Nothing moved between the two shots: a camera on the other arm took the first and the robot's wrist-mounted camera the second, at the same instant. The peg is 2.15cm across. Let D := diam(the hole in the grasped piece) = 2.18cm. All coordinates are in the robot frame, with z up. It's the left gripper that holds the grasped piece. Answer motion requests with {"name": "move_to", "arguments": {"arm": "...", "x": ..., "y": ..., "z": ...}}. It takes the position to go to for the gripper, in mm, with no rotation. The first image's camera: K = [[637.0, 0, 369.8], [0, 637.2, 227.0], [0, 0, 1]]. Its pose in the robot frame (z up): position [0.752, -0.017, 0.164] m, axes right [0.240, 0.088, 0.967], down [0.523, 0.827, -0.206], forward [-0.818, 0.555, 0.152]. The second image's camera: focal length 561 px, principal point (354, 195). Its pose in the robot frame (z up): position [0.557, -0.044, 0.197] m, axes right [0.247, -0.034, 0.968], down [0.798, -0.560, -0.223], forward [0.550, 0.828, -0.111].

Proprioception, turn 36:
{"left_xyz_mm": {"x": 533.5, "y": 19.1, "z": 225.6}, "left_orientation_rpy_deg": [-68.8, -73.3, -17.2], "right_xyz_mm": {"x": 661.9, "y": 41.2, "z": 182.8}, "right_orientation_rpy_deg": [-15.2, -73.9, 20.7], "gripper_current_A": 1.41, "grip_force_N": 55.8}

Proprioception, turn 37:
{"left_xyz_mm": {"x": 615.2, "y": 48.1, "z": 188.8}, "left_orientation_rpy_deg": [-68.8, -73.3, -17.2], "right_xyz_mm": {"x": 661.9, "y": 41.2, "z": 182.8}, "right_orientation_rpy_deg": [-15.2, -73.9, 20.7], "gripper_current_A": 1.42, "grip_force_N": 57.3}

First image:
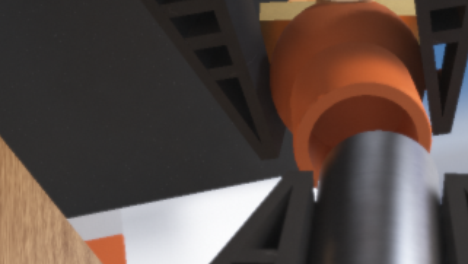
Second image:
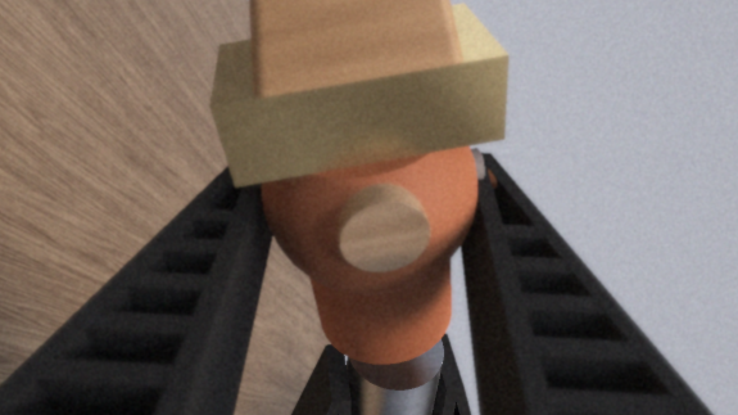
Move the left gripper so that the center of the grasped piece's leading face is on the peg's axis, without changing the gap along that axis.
{"name": "move_to", "arguments": {"arm": "left", "x": 616.0, "y": 48.1, "z": 191.8}}

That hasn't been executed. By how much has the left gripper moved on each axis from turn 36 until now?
{"x": 81.7, "y": 29.0, "z": -36.8}
